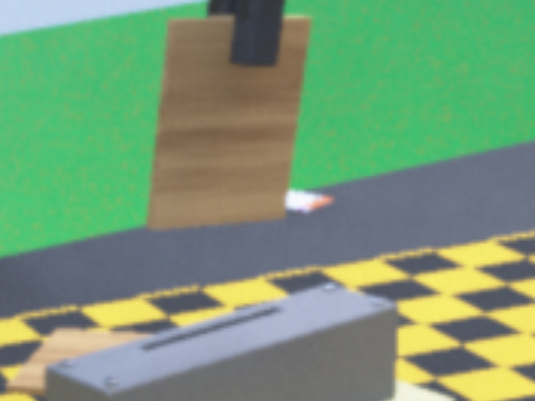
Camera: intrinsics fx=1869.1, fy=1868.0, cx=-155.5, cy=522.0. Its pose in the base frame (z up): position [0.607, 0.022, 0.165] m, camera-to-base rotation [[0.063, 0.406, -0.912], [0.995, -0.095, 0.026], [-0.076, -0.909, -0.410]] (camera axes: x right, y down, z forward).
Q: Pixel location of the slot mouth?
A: x=212, y=327
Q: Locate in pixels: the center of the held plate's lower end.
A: x=216, y=223
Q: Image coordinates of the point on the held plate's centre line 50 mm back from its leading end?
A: x=234, y=79
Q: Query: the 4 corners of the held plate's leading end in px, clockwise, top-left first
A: x=145, y=228, x=278, y=217, x=284, y=218, x=151, y=230
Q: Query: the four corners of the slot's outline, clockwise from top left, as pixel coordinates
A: x=137, y=346, x=274, y=306, x=284, y=309, x=147, y=350
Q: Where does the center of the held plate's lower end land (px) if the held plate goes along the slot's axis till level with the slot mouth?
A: x=216, y=325
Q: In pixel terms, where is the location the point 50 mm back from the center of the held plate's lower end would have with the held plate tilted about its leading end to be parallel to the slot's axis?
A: x=217, y=81
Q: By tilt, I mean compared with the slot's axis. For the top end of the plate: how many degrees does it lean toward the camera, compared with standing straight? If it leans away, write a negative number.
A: -4.8°
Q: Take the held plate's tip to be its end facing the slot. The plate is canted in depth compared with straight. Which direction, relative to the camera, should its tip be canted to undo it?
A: Away from the camera
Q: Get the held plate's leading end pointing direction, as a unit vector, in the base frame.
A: [0.05, -0.13, -0.99]
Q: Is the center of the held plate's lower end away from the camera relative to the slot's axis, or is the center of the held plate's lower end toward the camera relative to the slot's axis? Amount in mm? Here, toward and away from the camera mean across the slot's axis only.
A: Can't tell exactly from this view: somewhere between 1.0 mm toward and 13.0 mm away. I'd look again from closer, or from another side.
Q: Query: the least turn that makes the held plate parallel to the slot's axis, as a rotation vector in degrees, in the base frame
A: [7, 3, 0]
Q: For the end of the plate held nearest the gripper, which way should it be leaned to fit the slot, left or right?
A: left
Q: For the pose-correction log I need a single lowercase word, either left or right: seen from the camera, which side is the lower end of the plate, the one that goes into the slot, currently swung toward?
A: left
